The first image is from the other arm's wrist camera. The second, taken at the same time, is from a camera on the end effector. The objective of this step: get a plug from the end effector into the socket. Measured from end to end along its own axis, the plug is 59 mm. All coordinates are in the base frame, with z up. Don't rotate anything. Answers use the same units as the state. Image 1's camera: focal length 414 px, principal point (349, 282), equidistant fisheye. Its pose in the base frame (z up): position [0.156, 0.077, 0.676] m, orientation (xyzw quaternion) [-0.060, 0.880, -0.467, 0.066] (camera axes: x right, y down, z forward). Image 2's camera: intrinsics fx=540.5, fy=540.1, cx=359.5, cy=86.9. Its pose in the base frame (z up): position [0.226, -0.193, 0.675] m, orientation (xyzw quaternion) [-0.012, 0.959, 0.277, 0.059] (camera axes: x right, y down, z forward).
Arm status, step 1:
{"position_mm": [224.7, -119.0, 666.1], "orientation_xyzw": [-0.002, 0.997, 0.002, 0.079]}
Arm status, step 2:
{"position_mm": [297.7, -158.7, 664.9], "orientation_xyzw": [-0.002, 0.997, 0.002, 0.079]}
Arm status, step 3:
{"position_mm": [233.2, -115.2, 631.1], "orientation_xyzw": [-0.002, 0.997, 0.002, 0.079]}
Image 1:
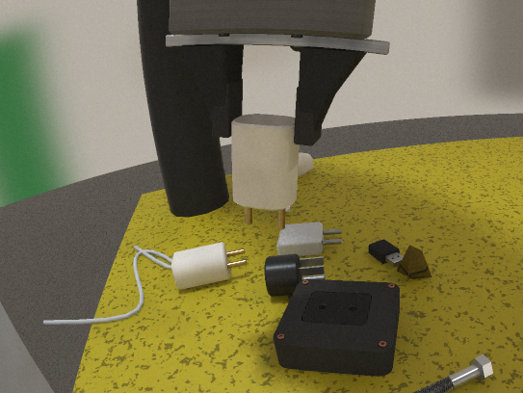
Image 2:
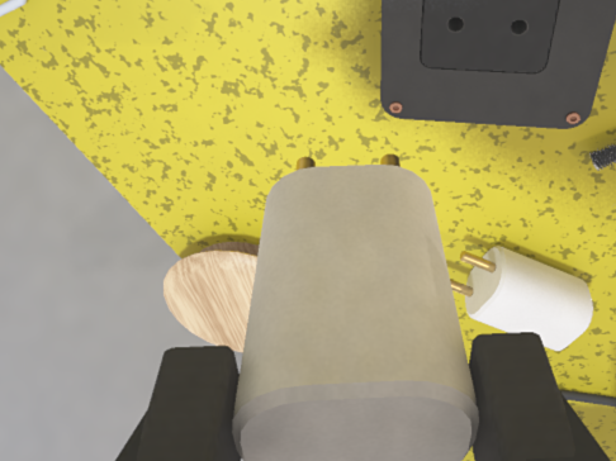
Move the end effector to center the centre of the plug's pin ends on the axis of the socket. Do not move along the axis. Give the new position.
[198.4, -122.4, 631.1]

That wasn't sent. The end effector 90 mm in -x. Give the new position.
[143.2, -115.2, 631.1]
